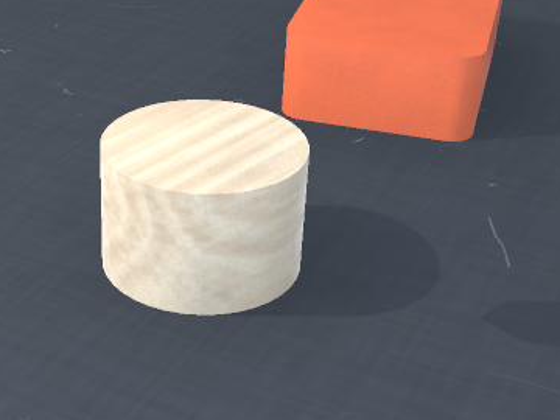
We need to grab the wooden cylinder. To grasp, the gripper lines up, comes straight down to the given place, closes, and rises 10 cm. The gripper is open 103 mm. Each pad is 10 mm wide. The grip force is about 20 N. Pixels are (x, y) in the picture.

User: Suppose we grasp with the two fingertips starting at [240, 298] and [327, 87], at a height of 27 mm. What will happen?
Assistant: It slips out as the fingers close.
